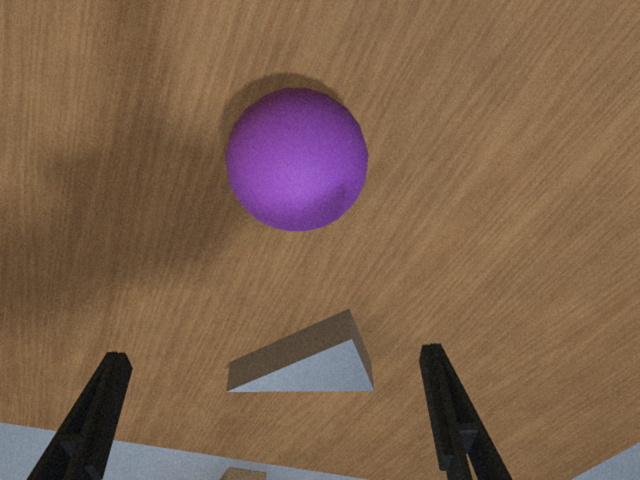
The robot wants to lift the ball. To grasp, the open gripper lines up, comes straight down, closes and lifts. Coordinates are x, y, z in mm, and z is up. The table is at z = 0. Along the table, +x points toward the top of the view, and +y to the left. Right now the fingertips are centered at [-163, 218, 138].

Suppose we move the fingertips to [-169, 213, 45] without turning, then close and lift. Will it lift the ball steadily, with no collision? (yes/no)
no
